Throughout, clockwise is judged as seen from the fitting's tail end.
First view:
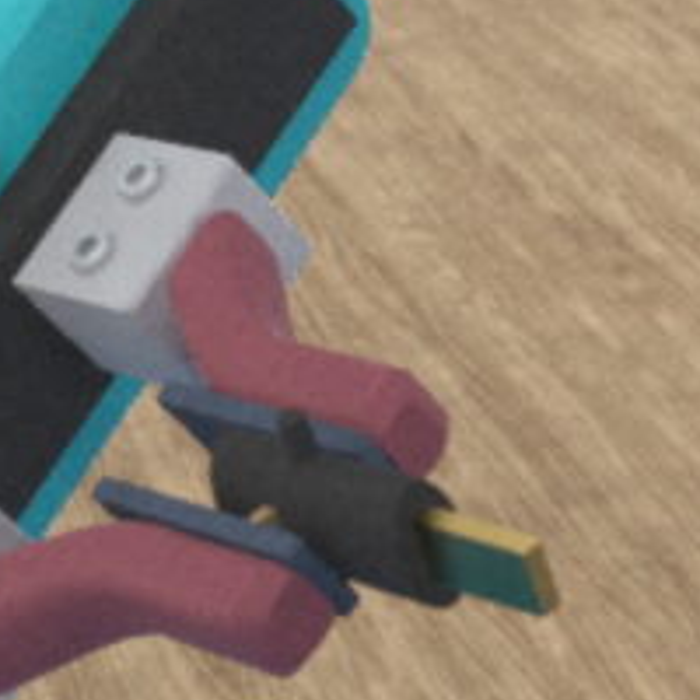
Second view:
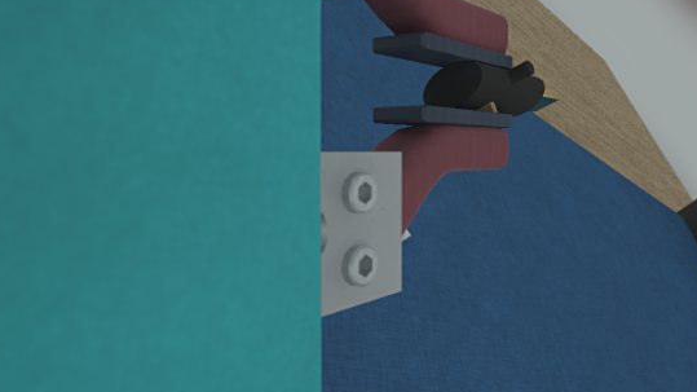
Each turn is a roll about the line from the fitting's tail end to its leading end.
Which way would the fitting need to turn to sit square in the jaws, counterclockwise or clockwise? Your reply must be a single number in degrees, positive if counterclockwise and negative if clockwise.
-22
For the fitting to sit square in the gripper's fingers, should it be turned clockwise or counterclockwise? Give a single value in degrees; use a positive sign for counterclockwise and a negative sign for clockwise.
-22
